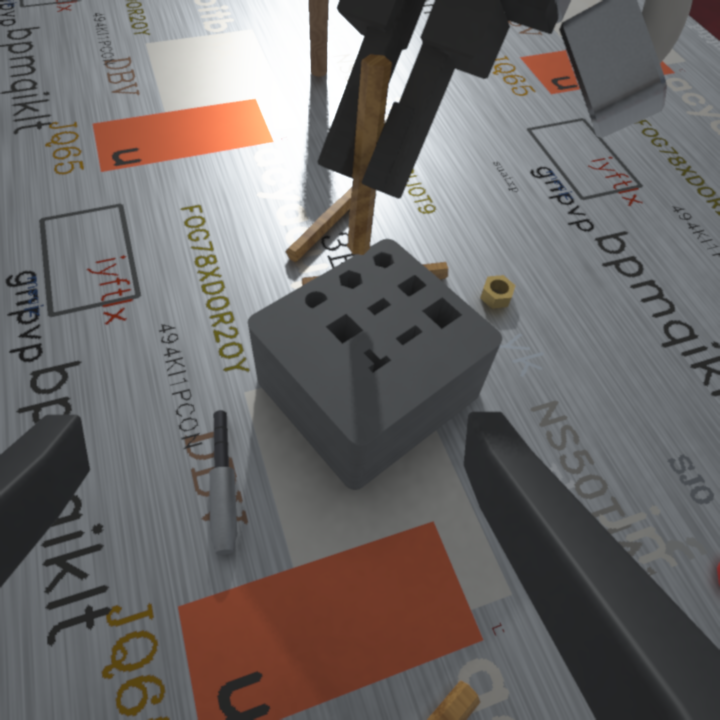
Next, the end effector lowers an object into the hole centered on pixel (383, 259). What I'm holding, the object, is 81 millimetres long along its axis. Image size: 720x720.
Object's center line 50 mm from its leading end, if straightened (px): (364, 152)
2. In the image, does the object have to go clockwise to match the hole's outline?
Yes.
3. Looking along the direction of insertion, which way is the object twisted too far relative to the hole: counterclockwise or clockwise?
counterclockwise
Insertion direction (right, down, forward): [-0.05, 0.55, 0.83]
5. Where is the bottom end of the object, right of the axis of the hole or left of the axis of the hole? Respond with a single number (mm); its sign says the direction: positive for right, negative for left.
-11.7
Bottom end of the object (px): (358, 248)
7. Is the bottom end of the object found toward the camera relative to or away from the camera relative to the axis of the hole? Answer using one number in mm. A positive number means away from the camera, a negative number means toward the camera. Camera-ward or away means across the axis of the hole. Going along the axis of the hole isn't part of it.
-11.7
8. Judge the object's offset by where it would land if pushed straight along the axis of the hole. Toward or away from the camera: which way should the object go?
Away from the camera
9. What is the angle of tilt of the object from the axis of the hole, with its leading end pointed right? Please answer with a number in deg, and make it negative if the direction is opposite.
-1.1
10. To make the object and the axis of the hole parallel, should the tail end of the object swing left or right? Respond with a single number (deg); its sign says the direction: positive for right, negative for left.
-1.1
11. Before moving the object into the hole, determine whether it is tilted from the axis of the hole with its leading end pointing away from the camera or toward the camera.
Toward
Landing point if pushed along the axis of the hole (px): (356, 276)
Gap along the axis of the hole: 18.0 mm
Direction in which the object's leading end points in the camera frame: [-0.08, 0.63, 0.77]
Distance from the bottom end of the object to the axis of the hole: 16.6 mm
